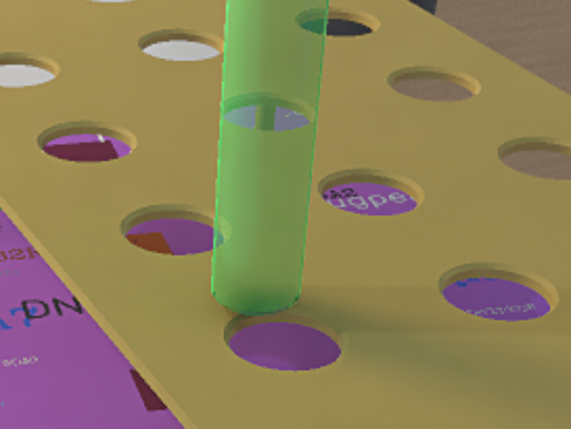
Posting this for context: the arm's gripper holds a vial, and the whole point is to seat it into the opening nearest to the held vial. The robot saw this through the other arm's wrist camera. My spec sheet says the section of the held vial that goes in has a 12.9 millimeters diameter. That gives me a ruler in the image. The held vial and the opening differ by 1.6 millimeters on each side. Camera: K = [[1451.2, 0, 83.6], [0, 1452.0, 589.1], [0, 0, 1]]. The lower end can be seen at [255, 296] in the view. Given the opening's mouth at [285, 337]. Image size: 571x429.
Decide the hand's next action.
Move the vial 0.5 cm to the right and 0.8 cm toward the viewer. Then push it straight in.
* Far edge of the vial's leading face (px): [257, 277]
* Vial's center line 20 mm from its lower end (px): [265, 163]
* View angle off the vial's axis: 61.9°
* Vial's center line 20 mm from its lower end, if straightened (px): [268, 164]
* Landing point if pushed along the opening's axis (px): [254, 306]
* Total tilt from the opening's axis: 1.3°
